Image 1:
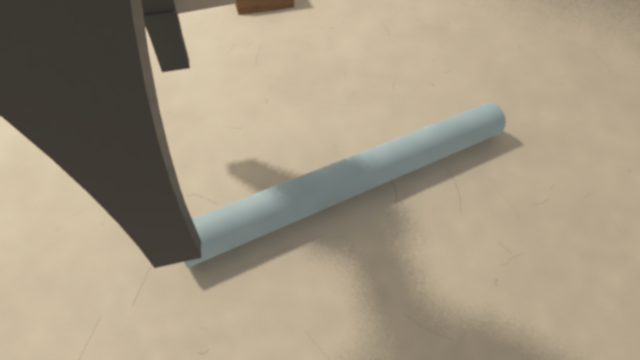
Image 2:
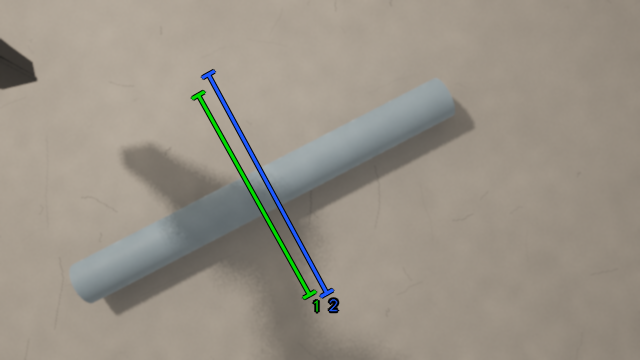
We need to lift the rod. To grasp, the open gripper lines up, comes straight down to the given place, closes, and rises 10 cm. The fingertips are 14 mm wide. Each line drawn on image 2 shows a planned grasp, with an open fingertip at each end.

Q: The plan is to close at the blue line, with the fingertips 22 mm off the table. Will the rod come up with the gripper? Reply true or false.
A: false

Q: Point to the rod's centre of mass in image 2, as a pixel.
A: (267, 188)
